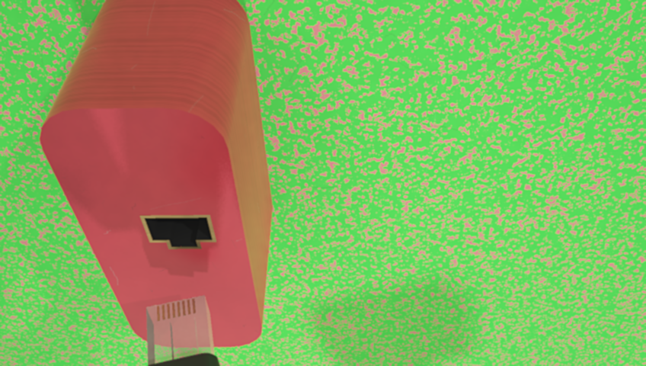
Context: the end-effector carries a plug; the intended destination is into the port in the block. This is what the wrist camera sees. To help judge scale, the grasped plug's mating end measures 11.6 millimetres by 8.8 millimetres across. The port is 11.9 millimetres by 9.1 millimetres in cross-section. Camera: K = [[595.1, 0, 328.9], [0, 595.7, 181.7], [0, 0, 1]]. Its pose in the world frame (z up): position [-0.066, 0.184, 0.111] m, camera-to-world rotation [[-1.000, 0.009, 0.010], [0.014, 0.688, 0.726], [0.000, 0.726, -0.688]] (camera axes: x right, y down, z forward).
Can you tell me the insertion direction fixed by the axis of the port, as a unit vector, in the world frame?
[0.00, 0.00, -1.00]

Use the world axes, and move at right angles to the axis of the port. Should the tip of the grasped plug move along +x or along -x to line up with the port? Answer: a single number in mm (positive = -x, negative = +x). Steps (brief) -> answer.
Move right ≈ -3.1 mm, along [-0.95, 0.31, 0.00]
Move to the far side ≈ -16.3 mm, along [0.31, 0.95, 0.00]
x: -3.1 × -0.95 + -16.3 × 0.31 = -2.1 mm
Answer: +2.1

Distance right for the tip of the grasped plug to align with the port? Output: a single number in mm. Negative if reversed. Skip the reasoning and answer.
-3.1

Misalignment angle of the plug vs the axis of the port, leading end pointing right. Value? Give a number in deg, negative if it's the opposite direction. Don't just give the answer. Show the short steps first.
Leading end at (178, 309)
10 mm back along its center line: (182, 352)
If it were straight, that would be at (169, 354)
The difference has a component of 11.5 px right
At about 5.28 px/mm, that's 11.5 / 5.28 = 2.2 mm
Its tail end leans asin(2.2 / 10) = 13° that way, so its leading end points left
Answer: -13

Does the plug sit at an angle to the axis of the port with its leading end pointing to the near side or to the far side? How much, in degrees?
far side, 5°

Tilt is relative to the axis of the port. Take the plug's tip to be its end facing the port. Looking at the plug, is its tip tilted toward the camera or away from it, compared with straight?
away

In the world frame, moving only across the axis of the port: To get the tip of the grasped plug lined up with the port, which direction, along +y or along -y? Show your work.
Move right ≈ -3.1 mm, along [-0.95, 0.31, 0.00]
Move to the far side ≈ -16.3 mm, along [0.31, 0.95, 0.00]
y: -3.1 × 0.31 + -16.3 × 0.95 = -16.4 mm
Answer: -y

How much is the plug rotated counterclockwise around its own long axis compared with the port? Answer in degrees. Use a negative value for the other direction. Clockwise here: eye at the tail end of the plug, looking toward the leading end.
0

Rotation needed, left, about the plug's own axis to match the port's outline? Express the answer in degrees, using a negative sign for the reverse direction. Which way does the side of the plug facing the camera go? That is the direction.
0

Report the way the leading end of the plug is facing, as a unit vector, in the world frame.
[0.23, 0.02, -0.97]

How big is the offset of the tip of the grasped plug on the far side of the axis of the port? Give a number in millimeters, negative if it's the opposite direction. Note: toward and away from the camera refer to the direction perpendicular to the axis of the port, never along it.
+16.3

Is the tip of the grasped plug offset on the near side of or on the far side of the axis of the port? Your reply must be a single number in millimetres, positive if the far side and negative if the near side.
+16.3

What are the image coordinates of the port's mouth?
(179, 229)

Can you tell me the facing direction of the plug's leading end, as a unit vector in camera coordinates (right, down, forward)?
[-0.23, -0.69, 0.68]

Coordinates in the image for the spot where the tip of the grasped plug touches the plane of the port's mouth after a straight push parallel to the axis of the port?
(185, 277)

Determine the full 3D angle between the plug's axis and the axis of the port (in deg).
14°
